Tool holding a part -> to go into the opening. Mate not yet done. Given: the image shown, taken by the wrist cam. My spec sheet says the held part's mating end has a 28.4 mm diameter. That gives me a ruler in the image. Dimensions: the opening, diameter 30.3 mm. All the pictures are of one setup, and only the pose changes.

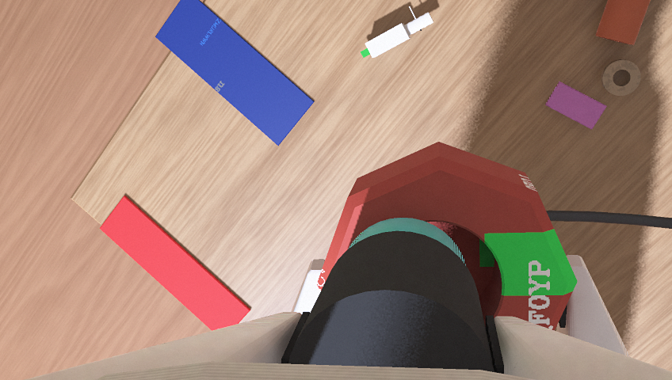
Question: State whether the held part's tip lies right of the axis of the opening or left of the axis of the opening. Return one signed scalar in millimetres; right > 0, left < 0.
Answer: -7
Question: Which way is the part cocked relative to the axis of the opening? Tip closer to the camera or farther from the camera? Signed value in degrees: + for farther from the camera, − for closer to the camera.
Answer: 3.0
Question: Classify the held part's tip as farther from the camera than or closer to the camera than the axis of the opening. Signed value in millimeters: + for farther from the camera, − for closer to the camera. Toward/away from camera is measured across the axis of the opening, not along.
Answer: -2
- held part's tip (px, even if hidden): [403, 277]
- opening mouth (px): [434, 286]
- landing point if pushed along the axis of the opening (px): [404, 276]
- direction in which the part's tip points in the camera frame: [0.13, -0.17, 0.98]

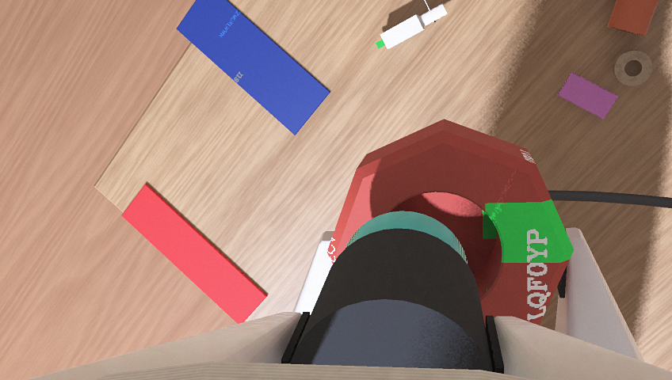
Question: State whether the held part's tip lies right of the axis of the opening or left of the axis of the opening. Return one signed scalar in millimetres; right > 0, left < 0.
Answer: -7
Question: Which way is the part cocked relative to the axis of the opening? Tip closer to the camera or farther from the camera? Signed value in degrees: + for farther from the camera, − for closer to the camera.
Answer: 0.3
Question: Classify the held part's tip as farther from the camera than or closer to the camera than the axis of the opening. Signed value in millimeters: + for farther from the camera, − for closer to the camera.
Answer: 1
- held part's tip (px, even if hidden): [404, 270]
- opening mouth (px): [437, 253]
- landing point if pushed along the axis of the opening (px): [407, 254]
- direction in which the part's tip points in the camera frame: [0.14, -0.22, 0.97]
